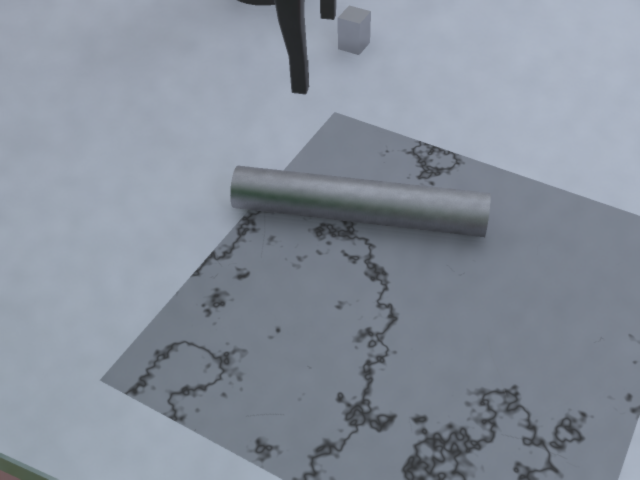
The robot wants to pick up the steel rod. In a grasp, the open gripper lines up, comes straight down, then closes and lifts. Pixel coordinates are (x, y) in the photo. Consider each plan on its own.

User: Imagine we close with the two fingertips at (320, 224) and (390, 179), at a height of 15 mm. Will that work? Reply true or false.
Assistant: false

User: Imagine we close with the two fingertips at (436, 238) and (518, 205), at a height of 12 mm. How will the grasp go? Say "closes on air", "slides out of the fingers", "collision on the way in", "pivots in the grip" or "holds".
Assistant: slides out of the fingers

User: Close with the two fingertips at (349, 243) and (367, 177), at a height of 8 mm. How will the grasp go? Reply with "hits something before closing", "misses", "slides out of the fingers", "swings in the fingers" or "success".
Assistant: success

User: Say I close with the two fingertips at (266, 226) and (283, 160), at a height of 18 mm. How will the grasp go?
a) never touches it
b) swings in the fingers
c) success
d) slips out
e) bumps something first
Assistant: b

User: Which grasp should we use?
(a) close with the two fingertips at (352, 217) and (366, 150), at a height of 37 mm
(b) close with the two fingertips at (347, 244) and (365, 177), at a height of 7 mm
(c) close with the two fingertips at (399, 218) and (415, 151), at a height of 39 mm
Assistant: (b)

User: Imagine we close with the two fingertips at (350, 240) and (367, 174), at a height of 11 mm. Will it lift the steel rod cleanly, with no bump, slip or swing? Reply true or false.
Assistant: true
